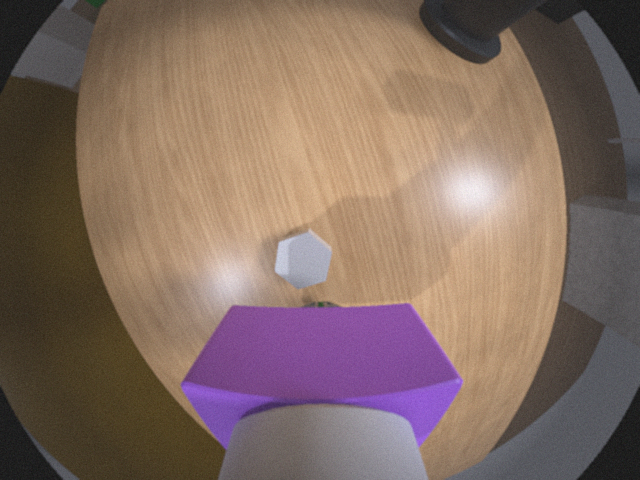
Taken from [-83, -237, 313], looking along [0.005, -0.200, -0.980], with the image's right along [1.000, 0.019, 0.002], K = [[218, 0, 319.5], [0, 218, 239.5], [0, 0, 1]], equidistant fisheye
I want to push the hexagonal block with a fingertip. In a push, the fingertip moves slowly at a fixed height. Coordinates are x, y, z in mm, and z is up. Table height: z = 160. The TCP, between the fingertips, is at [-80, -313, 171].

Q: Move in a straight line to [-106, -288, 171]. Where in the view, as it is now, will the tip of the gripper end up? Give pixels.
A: [284, 270]

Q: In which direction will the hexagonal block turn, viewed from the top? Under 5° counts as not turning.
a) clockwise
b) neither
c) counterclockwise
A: a
